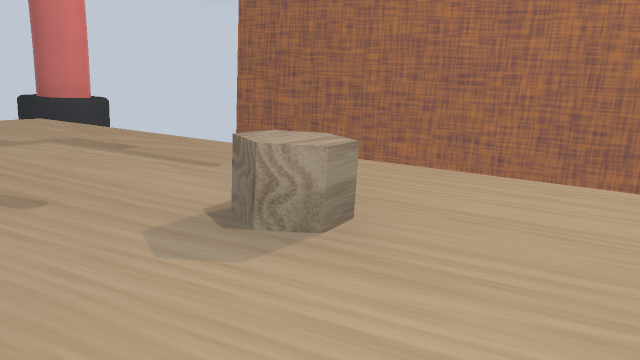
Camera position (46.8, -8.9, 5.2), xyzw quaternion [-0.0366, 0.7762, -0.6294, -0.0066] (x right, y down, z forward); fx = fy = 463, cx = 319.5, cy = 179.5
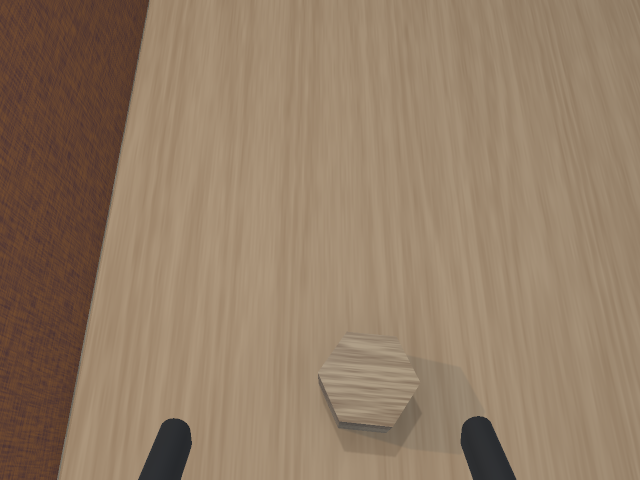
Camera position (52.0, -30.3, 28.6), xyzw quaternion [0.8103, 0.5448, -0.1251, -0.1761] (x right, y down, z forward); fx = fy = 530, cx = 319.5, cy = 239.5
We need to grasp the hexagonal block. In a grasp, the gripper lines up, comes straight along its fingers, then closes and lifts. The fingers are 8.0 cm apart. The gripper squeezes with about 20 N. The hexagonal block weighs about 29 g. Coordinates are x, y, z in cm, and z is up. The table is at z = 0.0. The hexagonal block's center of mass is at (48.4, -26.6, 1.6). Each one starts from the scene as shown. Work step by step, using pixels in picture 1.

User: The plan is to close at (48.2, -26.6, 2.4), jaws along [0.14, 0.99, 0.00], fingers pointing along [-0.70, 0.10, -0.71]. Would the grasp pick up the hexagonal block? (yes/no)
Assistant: Open fingertips: (271, 174) and (320, 143)
Their height above the table: 2.4 cm
Way in: clear.
The fingers overlap it by 1.7 cm from their tips.
Width at the pads: 4.4 cm
Once gripped, the pads press on it about 10° from head-on.
Weight: about 29 g
Center of mass: (294, 176)
The pads can hold that.
Answer: yes

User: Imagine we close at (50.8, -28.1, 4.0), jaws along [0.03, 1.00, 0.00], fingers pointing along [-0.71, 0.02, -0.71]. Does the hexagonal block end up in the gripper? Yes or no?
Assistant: Open fingertips: (212, 113) and (262, 103)
Their height above the table: 4.0 cm
Way in: clear.
Between the pads: nothing. They close 0.7 cm short of it.
Answer: No
